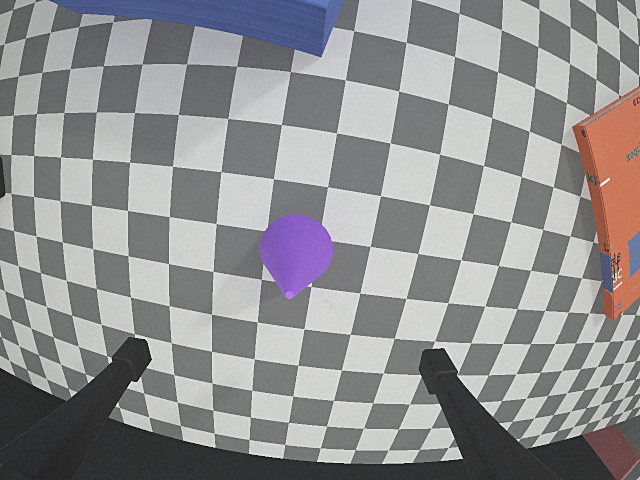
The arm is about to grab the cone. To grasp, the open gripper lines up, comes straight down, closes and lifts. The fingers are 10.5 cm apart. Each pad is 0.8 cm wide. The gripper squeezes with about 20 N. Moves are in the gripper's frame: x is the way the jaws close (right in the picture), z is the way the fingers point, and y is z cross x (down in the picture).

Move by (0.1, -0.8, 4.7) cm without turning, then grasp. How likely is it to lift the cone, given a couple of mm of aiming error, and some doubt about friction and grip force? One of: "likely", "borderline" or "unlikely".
borderline
